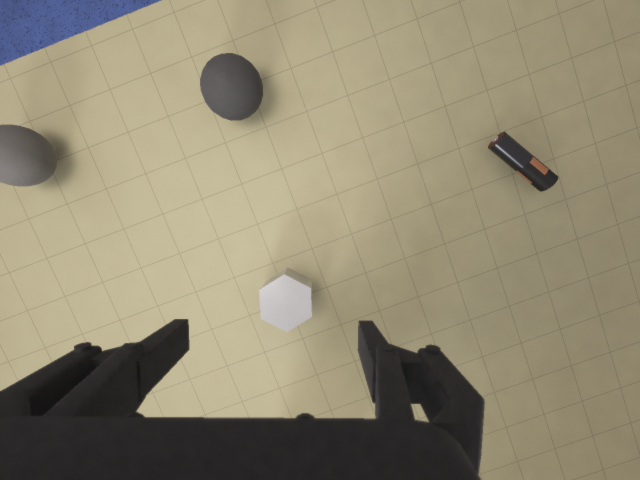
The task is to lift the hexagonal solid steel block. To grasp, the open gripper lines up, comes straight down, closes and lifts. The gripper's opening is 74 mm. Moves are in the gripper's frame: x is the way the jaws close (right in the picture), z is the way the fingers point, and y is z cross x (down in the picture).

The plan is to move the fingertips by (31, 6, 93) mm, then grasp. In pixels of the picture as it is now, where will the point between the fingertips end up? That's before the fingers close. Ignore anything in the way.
(333, 292)

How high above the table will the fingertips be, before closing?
7 mm

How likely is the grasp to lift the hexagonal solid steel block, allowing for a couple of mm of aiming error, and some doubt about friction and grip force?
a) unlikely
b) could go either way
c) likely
a
